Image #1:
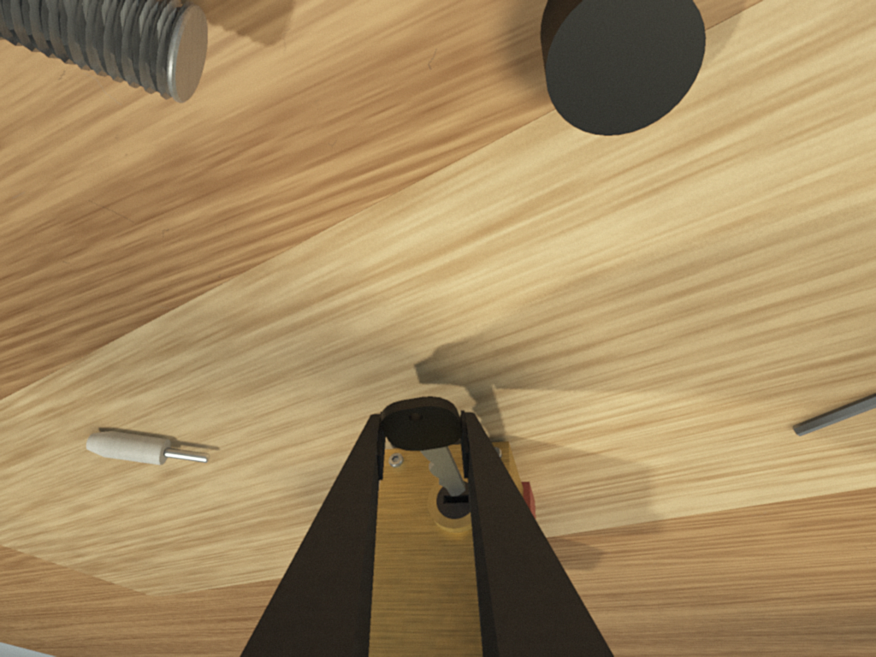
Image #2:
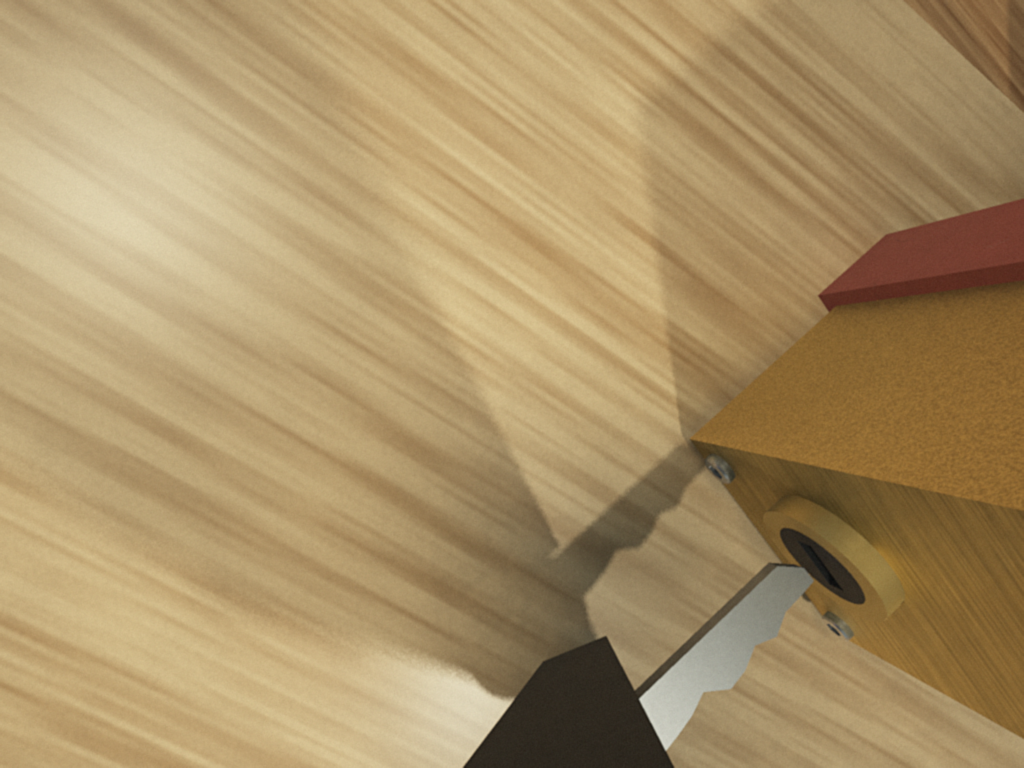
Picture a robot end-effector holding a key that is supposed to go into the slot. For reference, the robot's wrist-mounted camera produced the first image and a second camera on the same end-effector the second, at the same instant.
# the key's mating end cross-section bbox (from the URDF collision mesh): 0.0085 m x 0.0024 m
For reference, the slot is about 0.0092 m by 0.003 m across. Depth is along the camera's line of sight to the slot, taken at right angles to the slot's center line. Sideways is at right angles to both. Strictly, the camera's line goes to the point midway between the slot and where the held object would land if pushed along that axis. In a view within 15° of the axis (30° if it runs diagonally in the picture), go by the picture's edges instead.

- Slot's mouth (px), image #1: [456, 499]
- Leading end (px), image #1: [455, 492]
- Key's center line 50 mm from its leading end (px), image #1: [416, 414]
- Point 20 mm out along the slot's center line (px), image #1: [442, 472]
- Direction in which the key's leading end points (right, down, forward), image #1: [0.24, 0.66, 0.71]
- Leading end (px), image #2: [803, 572]
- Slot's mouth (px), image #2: [820, 565]
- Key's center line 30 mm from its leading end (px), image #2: [659, 712]
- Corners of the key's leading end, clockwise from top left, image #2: [794, 564], [803, 567], [813, 580], [804, 576]
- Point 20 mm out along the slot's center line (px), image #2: [726, 659]
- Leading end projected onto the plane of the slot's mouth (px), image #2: [814, 562]
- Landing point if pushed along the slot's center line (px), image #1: [456, 495]
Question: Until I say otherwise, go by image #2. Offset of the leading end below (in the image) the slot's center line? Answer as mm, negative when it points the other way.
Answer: -1
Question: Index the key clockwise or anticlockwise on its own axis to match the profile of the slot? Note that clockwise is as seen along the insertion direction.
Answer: Clockwise
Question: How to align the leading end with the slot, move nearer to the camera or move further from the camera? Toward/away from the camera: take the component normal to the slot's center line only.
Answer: Nearer
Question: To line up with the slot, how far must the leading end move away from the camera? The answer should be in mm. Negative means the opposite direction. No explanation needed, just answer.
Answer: -1
